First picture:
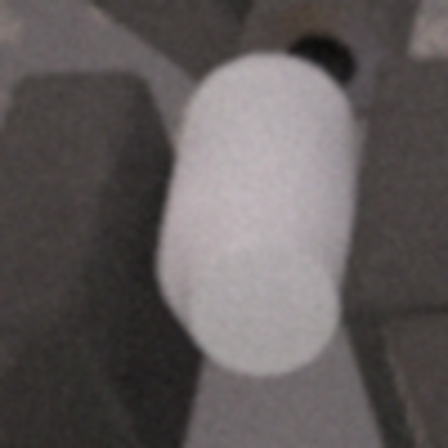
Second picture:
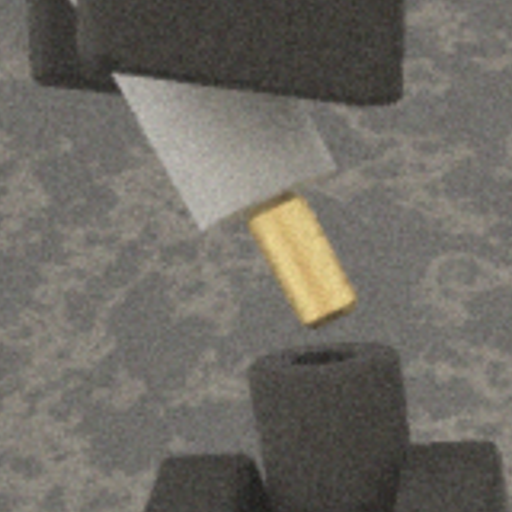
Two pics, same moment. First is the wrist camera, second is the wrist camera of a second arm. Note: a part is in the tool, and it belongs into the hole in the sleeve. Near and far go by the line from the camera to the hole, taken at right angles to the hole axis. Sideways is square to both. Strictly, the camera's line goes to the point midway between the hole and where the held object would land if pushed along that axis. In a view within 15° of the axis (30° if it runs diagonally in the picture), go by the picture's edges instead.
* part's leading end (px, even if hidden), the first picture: [271, 93]
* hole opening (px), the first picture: [321, 62]
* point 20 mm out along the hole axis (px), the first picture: [273, 210]
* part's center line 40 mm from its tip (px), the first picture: [265, 287]
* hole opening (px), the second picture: [323, 357]
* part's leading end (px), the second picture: [334, 319]
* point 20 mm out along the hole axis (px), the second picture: [287, 125]
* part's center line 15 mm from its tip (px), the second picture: [245, 155]
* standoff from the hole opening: 3.9 mm
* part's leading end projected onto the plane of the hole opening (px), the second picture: [340, 363]
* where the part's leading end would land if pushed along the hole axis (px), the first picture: [281, 67]

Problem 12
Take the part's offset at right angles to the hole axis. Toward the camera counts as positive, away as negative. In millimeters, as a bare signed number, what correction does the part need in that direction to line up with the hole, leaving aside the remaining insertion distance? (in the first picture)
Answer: 1.8

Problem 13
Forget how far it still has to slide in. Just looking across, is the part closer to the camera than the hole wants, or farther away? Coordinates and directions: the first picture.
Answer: farther away

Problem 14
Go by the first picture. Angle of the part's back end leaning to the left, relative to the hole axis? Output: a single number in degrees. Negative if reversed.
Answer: -5

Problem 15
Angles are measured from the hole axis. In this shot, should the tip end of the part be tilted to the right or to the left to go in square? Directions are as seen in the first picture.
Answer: It should be tilted to the right.

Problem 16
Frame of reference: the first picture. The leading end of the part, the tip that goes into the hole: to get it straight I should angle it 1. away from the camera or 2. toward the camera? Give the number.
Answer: 2

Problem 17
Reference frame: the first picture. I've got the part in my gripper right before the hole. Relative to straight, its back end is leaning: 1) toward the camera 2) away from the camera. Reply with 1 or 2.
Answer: 1

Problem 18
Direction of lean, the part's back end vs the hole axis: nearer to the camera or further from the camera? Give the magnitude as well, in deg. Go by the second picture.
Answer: further, 8°
